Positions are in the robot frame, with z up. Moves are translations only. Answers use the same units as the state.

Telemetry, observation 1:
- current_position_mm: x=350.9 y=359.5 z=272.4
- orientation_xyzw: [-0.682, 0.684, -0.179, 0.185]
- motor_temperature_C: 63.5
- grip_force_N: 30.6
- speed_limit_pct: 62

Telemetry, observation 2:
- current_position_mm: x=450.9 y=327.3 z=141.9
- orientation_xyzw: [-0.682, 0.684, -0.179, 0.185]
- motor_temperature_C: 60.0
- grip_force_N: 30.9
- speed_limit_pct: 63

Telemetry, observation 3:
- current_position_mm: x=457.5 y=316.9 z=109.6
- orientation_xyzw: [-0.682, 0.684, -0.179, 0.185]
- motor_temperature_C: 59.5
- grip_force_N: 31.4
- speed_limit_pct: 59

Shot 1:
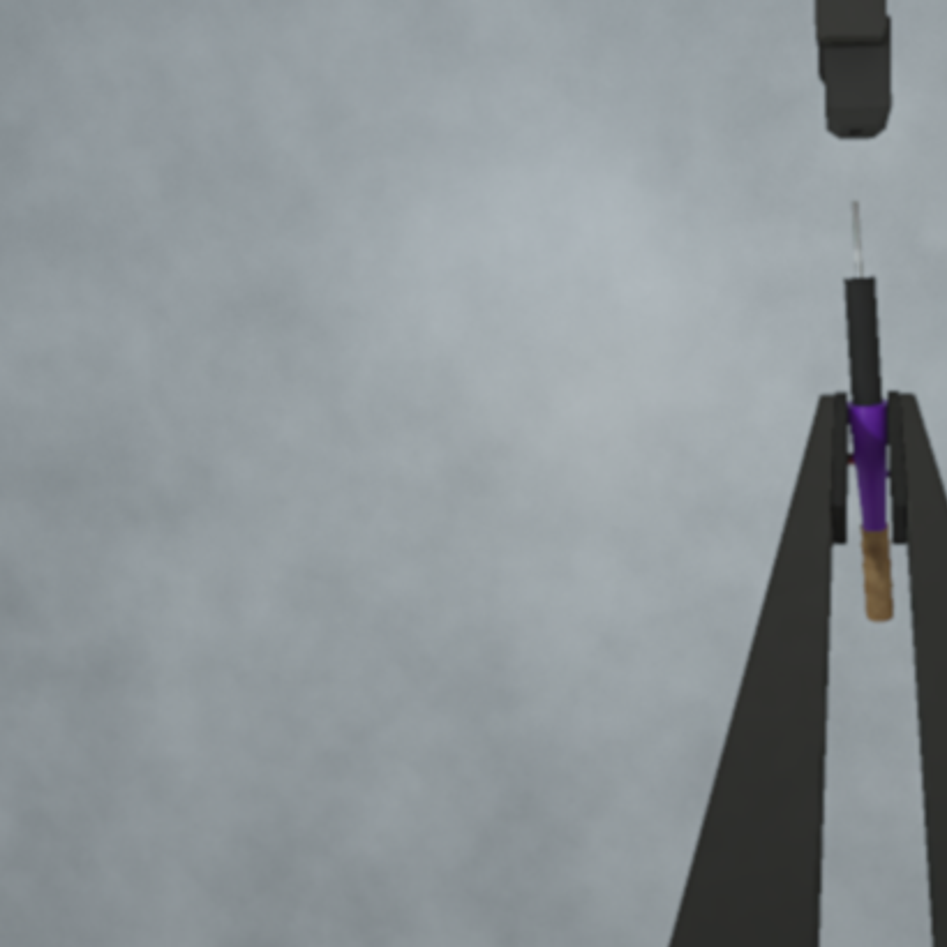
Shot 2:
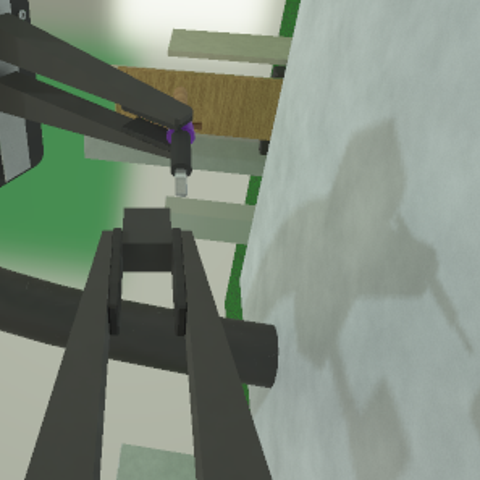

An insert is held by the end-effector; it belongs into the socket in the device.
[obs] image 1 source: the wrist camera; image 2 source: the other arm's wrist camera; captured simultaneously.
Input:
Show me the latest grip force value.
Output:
31.4 N
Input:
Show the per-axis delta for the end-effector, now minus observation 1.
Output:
x=106.6 y=-42.6 z=-162.8
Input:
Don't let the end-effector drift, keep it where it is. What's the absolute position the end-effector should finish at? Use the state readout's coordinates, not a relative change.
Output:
x=457.5 y=316.9 z=109.6
